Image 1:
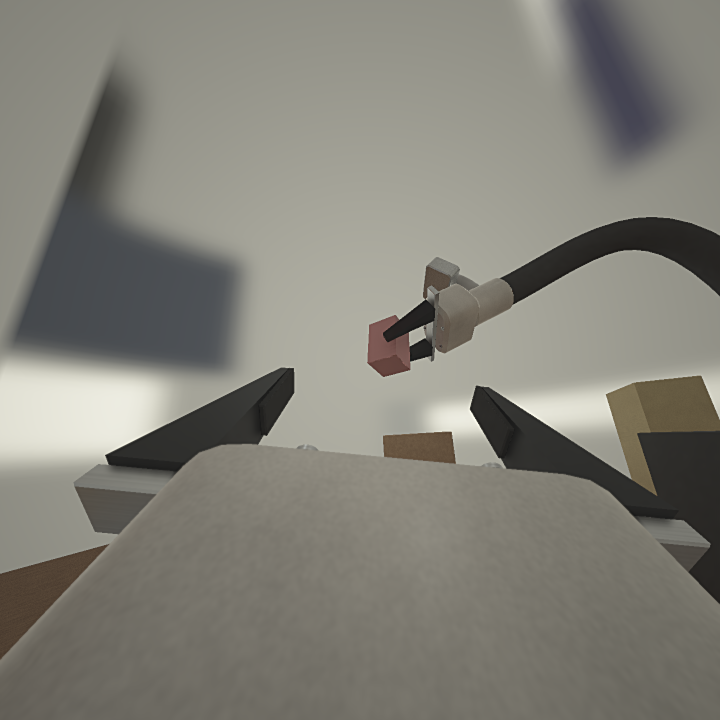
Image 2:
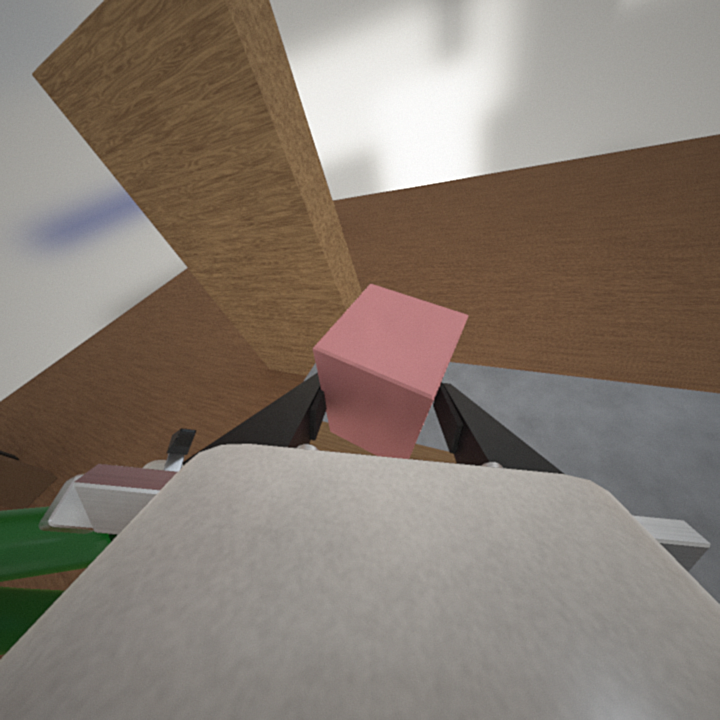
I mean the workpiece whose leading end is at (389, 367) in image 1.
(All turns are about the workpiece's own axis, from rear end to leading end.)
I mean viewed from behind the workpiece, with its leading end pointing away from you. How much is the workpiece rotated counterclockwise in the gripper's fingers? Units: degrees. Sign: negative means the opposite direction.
-23
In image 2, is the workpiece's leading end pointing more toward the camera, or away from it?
Away
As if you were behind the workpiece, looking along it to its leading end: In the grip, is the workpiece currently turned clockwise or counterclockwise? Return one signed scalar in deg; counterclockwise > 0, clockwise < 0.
-23
